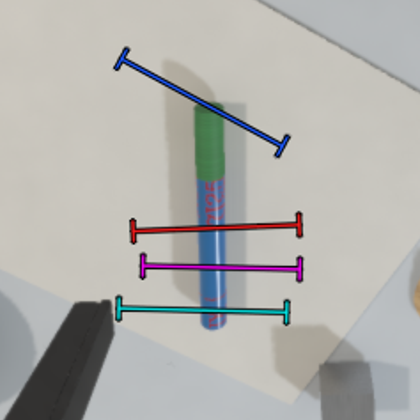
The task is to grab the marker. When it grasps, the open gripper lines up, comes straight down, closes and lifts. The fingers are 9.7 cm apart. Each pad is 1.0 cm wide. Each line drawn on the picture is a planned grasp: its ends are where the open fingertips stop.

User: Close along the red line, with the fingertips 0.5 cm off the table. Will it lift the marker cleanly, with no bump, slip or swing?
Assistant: Yes
